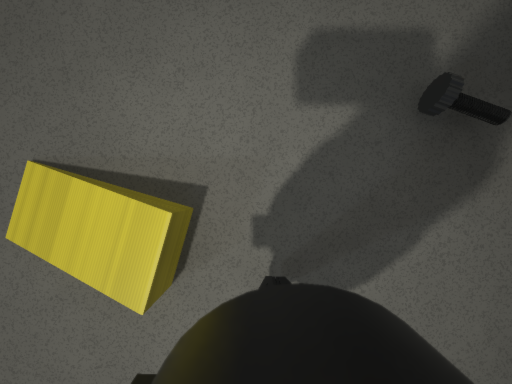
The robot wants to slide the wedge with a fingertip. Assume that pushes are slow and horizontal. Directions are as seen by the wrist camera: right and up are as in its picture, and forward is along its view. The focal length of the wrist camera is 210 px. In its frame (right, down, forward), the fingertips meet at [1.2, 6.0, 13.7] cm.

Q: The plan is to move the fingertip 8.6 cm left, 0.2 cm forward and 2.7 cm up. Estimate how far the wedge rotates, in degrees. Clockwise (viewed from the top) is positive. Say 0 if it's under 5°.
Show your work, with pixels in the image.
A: The push goes from [275, 284] to [145, 242].
In the image, it goes mostly left.
The center of mass is at [111, 232]. Projected to the push's height, it's at [116, 231].
The push's line passes through the center of mass.
Pushing left, through the center of mass, slides it with almost no turn.
Answer: 0
